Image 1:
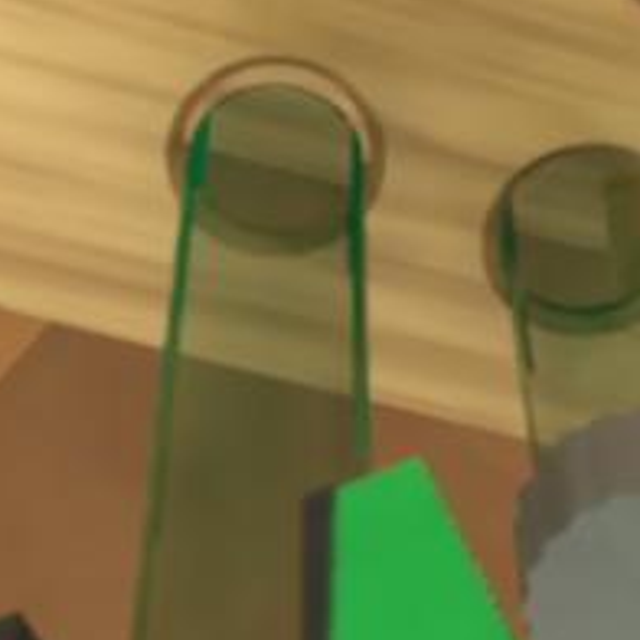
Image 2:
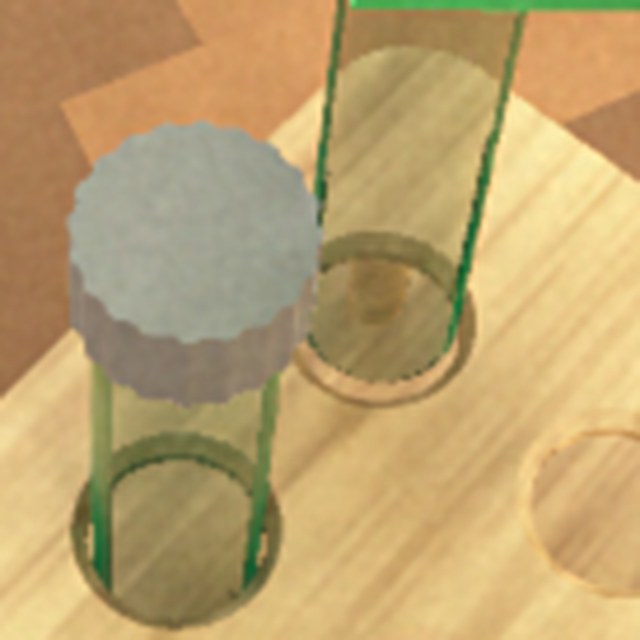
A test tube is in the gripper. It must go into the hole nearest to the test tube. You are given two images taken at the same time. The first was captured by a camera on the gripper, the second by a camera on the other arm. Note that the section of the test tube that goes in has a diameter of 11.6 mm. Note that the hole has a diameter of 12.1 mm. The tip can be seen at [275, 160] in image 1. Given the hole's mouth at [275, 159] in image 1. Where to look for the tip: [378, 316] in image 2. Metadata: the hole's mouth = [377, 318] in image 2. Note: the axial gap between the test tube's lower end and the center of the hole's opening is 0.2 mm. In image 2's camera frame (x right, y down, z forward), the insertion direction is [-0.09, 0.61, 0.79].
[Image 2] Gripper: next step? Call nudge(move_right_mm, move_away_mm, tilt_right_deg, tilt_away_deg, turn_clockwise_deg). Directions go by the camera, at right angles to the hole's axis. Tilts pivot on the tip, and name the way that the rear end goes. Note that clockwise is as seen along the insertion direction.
nudge(0.0, 0.0, 0, 0, 0)
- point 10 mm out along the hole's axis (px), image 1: [273, 230]
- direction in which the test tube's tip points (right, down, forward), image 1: [0.00, -0.57, 0.82]
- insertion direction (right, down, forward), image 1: [0.00, -0.57, 0.82]
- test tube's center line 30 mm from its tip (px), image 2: [417, 89]
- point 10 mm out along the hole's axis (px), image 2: [389, 249]
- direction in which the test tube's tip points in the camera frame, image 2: [-0.09, 0.61, 0.78]
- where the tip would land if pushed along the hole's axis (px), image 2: [377, 318]
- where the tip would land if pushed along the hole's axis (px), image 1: [275, 159]
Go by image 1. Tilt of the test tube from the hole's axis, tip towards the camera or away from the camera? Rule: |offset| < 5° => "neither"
neither
